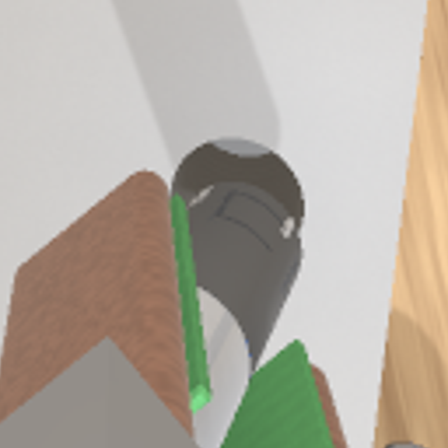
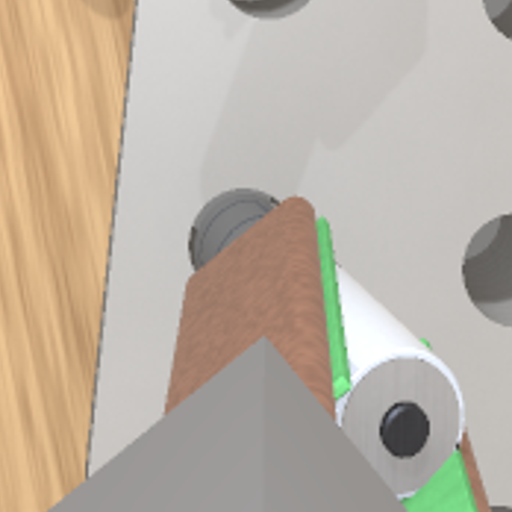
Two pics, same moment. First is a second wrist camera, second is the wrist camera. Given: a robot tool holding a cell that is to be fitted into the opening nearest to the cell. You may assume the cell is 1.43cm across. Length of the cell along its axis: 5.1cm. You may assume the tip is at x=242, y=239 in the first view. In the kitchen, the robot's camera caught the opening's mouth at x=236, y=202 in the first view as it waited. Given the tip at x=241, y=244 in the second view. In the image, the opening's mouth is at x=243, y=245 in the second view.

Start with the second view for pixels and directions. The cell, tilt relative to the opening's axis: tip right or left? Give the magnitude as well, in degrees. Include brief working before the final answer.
Tip at x=241, y=244
50 mm back along its center line: x=401, y=426
If it were straight, that would be at x=296, y=410
The difference has a component of 95.5 px right
At about 10.28 px/mm, that's 95.5 / 10.28 = 9.3 mm
Its tail end leans asin(9.3 / 50) = 11° that way, so its tip points left
=> left, 11°

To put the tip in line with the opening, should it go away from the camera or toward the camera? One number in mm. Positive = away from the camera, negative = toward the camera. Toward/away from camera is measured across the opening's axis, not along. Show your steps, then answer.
The second view: tip at x=241, y=244, opening at x=243, y=245
The first view: tip at x=242, y=239, opening at x=236, y=202
Let g be the gap along the axis, d the offset away from the second view's camera, and s the offset to the right in the second view
s ≈ -0.3 mm
In the second view it looks -0.3 mm out along the axis: 0.31 g + 0.95 d = -0.3
In the first view it looks 4.0 mm out along the axis: 0.46 g - 0.82 d + 0.35 s = 4.0
Solving: g = 5.3 mm, d = -2.0 mm
=> 2.0

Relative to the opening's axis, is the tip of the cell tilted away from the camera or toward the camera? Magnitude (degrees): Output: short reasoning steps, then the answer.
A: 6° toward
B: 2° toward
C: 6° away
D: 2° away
Tip at x=241, y=244
50 mm back along its center line: x=401, y=426
If it were straight, that would be at x=296, y=410
The difference has a component of 59.7 px away from the camera
At about 10.79 px/mm, that's 59.7 / 10.79 = 5.5 mm
Its tail end leans asin(5.5 / 50) = 6° that way, so its tip points toward the camera
=> A

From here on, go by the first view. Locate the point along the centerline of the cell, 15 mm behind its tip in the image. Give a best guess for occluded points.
x=207, y=301

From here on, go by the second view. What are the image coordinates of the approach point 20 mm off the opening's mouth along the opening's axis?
x=260, y=295

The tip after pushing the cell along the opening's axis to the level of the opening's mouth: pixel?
x=237, y=232

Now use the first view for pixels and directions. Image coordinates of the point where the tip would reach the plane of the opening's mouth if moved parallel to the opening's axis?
x=244, y=217

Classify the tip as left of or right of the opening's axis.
right

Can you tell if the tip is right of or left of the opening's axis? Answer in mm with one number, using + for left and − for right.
-1.0
